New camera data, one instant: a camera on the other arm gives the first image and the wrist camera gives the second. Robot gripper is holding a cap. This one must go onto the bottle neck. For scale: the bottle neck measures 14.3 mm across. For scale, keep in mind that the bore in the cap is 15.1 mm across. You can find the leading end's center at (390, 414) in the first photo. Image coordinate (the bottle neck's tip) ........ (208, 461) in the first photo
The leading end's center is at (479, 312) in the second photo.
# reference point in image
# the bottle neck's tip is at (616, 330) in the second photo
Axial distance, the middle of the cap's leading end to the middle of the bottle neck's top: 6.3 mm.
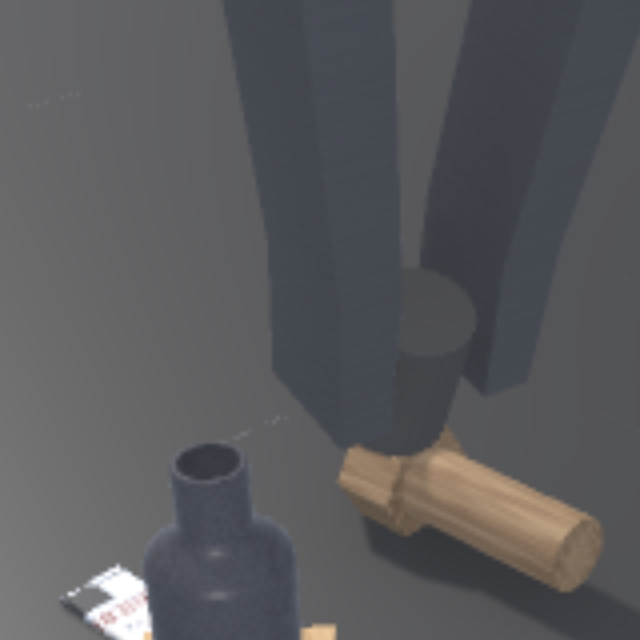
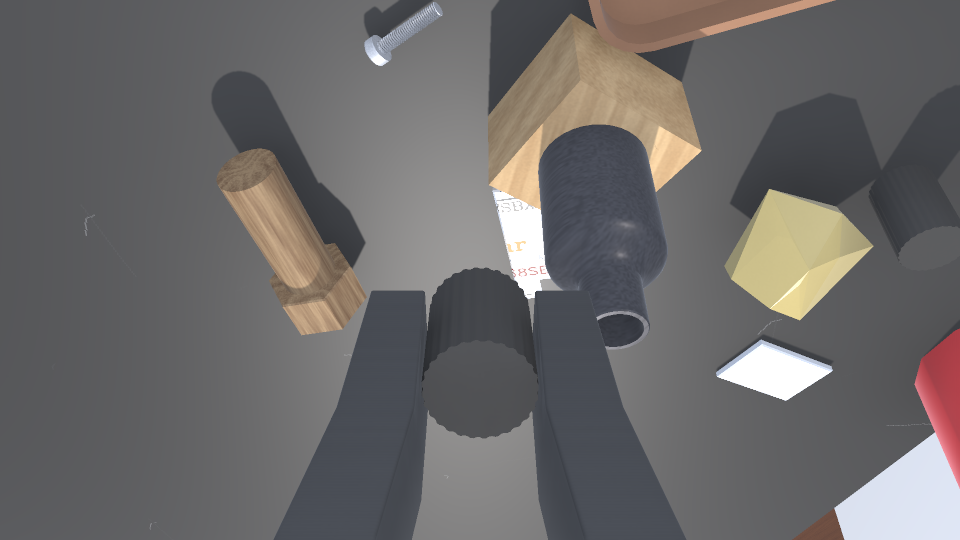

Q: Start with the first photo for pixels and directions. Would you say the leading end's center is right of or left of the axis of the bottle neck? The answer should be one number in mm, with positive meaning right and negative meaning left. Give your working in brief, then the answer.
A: Leading end at (390, 414), bottle neck at (208, 461)
Gap along the axis ≈ 6.3 mm
Pushed straight on, it lands at (391, 444)
Its miss has a component of 184.1 px right
Scale that way ≈ 5.62 px/mm
Offset = 184.1 / 5.62 = 32.8 mm
Final answer: 32.8

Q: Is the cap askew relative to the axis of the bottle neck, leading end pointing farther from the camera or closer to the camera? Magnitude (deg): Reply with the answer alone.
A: 20 deg farther

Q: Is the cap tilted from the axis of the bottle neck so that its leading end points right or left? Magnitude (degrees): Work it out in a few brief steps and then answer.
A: Leading end at (390, 414)
20 mm back along its center line: (411, 338)
If it were straight, that would be at (386, 312)
The difference has a component of 21.4 px right
At about 5.93 px/mm, that's 21.4 / 5.93 = 3.6 mm
Its tail end leans asin(3.6 / 20) = 10° that way, so its leading end points left
Final answer: 10 deg left

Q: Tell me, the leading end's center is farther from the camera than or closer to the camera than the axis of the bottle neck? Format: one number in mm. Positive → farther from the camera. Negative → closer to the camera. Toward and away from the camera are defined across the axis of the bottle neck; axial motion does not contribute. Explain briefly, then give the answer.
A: The first photo: leading end at (390, 414), bottle neck at (208, 461)
The second photo: leading end at (479, 312), bottle neck at (616, 330)
Let g be the gap along the axis, d the offset away from the first photo's camera, and s the offset to the right in the first photo
s ≈ 32.8 mm
In the first photo it looks 5.1 mm out along the axis: 0.85 g + 0.53 d - 0.03 s = 5.1
In the second photo it looks -25.6 mm across the axis (right is positive): -0.66 d - 0.75 s = -25.6
Solving: g = 6.2 mm, d = 1.5 mm
Final answer: 1.5
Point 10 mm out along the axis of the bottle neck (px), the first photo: (203, 413)
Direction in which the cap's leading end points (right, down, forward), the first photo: [-0.16, 0.51, 0.84]
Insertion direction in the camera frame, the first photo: [0.04, 0.77, 0.63]
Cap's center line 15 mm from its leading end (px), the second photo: (479, 353)
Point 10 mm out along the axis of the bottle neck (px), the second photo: (622, 369)
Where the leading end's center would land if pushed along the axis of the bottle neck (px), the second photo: (479, 287)
